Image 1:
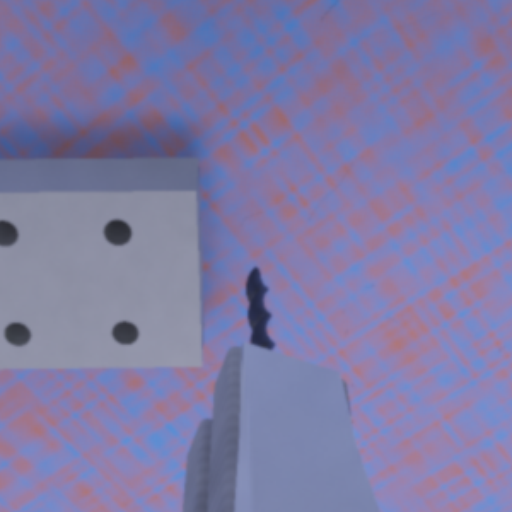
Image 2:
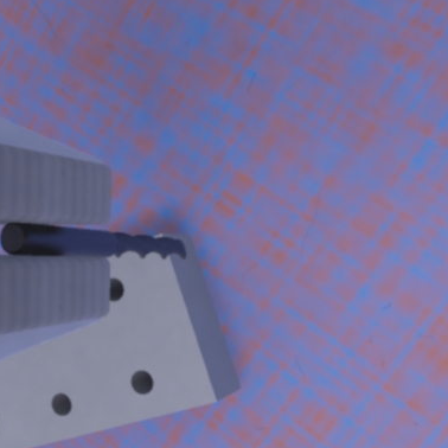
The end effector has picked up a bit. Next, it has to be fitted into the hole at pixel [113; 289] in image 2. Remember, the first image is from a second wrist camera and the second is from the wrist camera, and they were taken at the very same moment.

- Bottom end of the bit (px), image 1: (256, 277)
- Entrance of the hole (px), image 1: (117, 232)
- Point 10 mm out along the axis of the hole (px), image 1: (113, 254)
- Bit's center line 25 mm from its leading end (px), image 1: (262, 344)
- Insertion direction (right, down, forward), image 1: [-0.02, -0.55, 0.84]
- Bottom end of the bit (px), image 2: (180, 249)
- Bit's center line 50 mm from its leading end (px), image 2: (54, 240)
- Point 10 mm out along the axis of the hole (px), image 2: (93, 291)
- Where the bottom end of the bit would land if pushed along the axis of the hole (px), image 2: (217, 248)
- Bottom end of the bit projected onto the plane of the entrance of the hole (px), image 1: (254, 226)

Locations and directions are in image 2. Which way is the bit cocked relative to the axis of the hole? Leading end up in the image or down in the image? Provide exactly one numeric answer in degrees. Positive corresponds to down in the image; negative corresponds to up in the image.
+1

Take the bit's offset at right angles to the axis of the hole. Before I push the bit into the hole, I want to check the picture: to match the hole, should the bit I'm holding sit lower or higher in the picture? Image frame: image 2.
lower

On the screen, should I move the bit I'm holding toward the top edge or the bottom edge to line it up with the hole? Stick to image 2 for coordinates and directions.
bottom

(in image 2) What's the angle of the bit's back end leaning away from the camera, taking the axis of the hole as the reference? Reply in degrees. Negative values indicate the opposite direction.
-1

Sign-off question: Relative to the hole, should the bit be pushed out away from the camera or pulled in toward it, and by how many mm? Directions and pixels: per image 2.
Out away from the camera, 24.9 mm

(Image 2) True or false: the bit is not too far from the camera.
True

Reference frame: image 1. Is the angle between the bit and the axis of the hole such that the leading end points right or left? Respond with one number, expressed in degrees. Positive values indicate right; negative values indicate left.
-1

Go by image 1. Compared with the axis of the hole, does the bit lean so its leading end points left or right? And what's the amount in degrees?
Left, 1°
